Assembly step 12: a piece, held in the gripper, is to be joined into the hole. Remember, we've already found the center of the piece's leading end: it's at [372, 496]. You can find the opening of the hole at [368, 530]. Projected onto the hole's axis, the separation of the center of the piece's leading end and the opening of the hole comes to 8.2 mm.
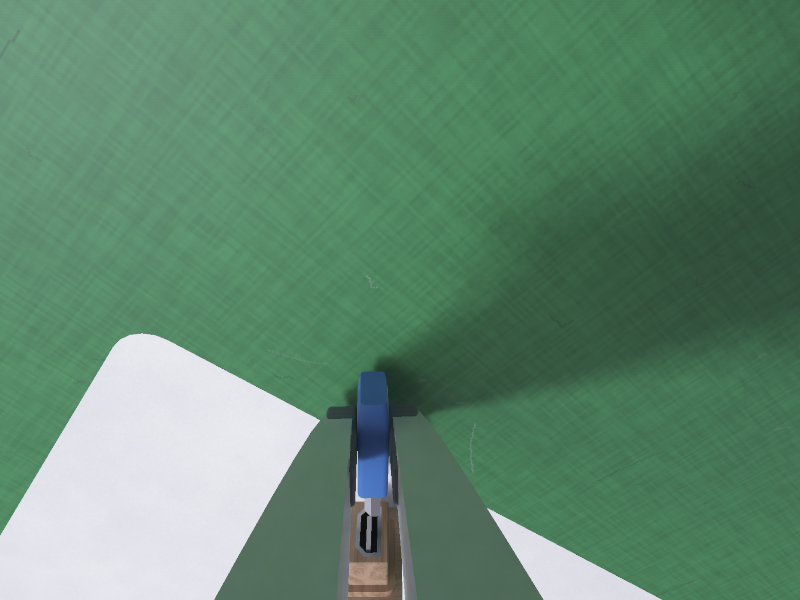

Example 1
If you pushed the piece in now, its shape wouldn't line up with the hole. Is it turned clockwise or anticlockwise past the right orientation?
It's turned anticlockwise past it.
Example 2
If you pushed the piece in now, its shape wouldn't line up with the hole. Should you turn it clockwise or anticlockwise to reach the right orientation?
Turn it clockwise.
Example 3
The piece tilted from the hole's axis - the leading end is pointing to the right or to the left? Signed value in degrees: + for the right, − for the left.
-1
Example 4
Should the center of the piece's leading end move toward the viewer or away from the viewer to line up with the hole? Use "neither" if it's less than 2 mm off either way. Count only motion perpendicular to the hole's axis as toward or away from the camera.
toward
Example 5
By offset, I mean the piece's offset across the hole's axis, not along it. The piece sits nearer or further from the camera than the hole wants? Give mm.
Further, 5.3 mm.
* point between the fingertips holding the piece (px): [372, 420]
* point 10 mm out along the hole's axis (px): [368, 507]
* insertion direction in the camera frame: [-0.01, 0.87, 0.50]
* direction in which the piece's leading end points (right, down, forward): [-0.03, 0.86, 0.50]
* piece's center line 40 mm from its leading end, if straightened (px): [370, 392]
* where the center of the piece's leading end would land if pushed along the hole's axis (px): [372, 514]
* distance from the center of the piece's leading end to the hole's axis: 5.4 mm
